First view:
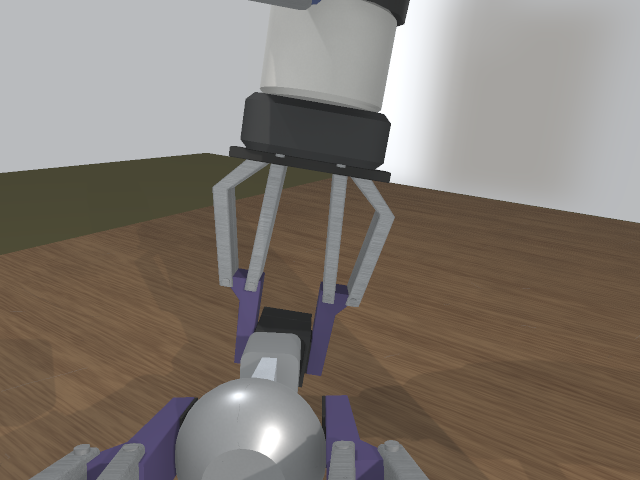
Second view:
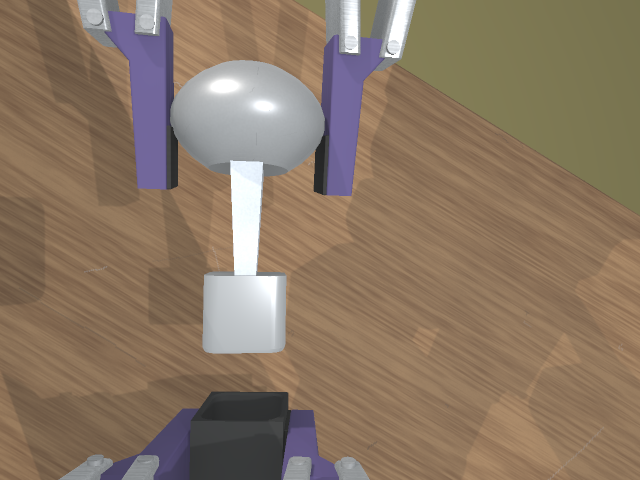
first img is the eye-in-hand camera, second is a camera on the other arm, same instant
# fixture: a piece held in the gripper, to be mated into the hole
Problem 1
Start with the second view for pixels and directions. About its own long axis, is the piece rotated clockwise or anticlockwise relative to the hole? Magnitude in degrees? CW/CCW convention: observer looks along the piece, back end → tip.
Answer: 6° anticlockwise
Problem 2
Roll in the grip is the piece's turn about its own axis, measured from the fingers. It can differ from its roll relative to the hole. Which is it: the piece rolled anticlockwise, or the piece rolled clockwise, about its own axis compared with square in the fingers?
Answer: clockwise
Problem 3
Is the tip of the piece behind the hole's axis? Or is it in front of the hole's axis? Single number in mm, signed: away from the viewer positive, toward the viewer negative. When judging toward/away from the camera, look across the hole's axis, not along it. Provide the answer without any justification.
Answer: -14
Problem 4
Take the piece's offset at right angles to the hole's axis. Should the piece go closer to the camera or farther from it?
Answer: Farther
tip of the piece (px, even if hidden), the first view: (274, 356)
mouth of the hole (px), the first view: (279, 358)
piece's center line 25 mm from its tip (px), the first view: (269, 379)
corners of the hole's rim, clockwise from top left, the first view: (258, 332), (306, 340), (299, 383), (252, 376)
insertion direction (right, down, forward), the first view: [0.00, -0.20, 0.98]
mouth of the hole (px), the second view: (244, 405)
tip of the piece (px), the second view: (245, 344)
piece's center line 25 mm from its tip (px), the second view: (246, 275)
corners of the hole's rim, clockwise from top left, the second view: (215, 393), (283, 393), (277, 419), (197, 418)
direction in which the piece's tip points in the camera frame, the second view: [-0.02, 1.00, -0.02]
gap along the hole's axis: 27 mm
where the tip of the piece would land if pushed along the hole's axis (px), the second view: (244, 419)
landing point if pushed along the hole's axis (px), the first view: (278, 336)
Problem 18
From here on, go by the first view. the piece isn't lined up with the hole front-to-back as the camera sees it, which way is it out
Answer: forward, toward the camera
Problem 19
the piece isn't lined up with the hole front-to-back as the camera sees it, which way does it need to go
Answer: back, away from the camera
